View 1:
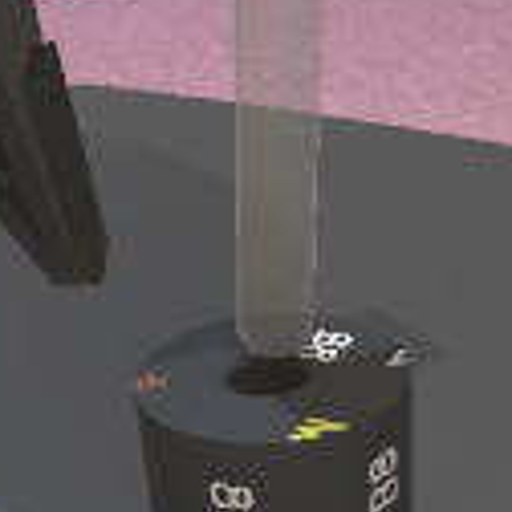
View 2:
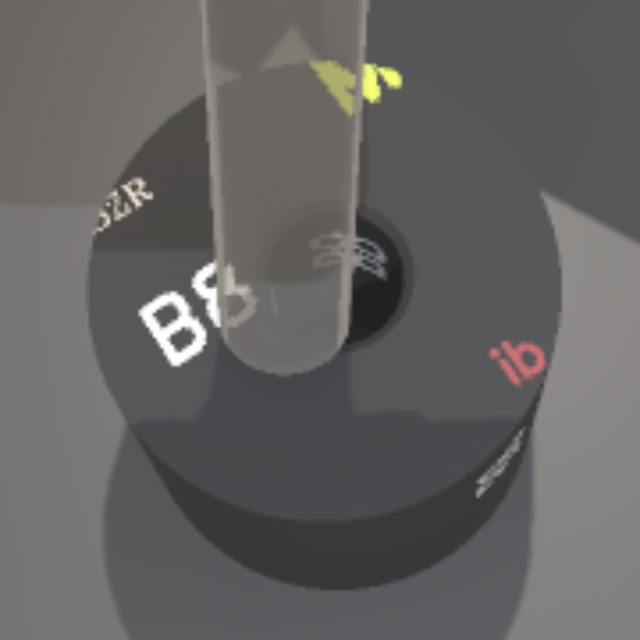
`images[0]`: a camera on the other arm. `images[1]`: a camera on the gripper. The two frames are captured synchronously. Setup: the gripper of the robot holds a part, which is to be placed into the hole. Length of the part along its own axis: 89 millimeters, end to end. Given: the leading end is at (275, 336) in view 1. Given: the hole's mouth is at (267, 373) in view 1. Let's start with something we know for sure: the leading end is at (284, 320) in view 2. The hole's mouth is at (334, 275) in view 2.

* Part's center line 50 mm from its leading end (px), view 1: (278, 52)
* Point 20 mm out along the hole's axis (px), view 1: (258, 255)
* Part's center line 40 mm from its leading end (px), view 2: (284, 47)
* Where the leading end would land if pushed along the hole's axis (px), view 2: (286, 330)
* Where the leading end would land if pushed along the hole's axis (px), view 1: (276, 354)

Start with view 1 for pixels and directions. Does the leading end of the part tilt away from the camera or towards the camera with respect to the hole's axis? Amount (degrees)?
Away, 14 degrees

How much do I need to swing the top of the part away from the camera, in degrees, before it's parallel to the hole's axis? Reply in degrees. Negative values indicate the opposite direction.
+14

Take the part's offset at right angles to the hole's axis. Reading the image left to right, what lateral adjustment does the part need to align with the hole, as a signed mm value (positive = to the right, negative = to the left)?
-1.7 mm

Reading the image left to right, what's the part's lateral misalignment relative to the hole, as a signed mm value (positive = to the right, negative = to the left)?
+1.7 mm

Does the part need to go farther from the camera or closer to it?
Closer to the camera, by 6.6 mm.

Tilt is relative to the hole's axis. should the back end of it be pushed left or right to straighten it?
left

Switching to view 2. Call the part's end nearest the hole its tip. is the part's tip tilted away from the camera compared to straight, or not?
no

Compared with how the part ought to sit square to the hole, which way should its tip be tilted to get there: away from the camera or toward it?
Away from the camera
